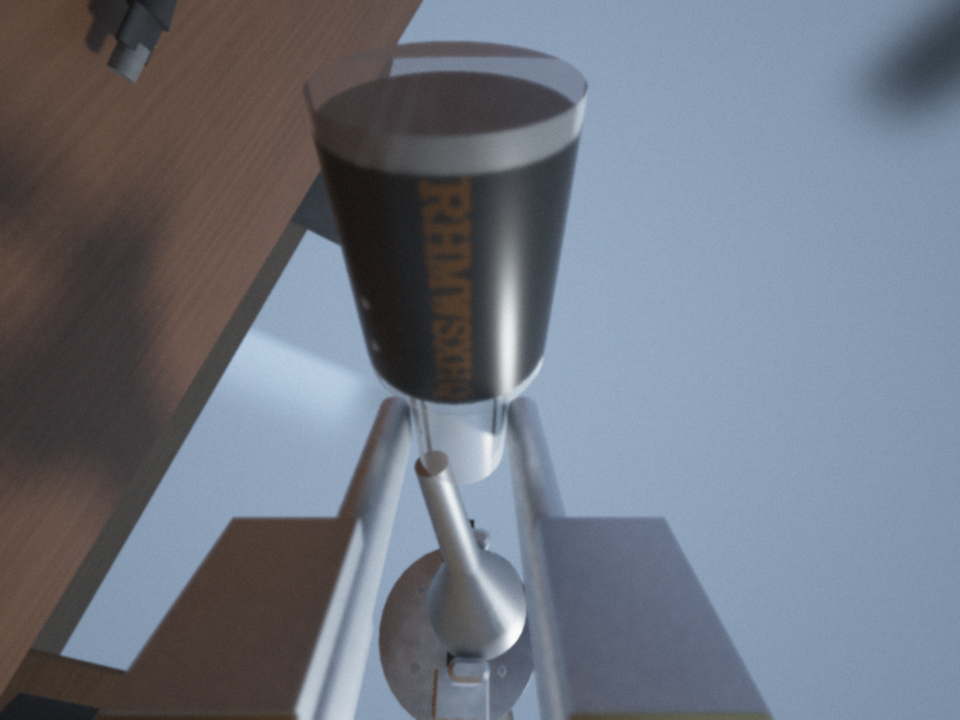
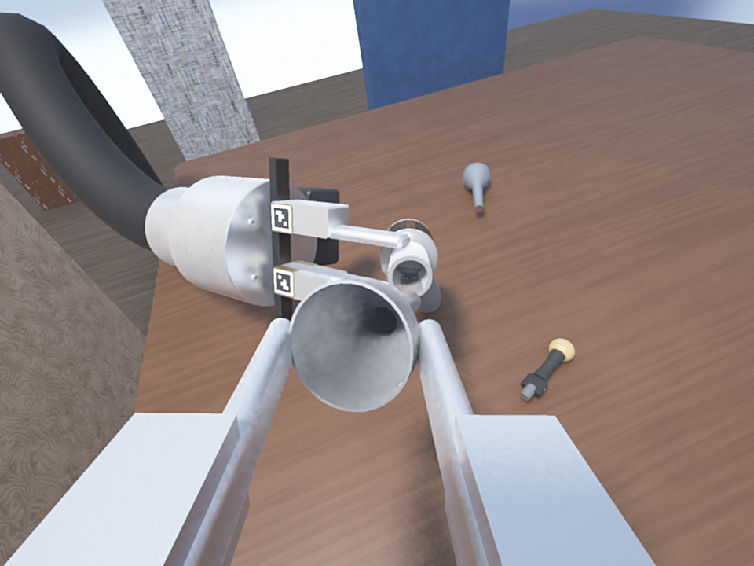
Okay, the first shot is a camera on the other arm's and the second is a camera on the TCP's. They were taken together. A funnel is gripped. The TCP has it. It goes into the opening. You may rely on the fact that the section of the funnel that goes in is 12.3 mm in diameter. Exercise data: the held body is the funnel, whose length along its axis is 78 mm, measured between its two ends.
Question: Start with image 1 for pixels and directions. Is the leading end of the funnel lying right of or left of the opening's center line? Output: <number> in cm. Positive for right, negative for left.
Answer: -0.8
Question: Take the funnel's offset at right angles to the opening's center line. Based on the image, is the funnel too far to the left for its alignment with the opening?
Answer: Yes
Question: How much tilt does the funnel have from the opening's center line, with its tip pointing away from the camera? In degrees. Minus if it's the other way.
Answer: 15
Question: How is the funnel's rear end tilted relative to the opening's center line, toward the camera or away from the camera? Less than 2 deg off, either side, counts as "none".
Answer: Toward
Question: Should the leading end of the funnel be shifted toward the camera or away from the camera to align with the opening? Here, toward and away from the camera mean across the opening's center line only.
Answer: Toward
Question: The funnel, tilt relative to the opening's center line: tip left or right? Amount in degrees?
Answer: Left, 8 deg
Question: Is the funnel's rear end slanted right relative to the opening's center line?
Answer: Yes
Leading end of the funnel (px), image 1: [431, 463]
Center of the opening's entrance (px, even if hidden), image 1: [461, 446]
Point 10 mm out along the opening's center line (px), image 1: [461, 465]
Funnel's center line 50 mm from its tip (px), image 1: [464, 565]
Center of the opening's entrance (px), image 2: [410, 277]
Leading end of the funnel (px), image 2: [410, 301]
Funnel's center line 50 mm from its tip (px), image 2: [379, 323]
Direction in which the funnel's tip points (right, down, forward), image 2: [0.31, -0.09, 0.95]
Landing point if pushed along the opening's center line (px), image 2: [410, 294]
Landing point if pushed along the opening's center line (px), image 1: [428, 443]
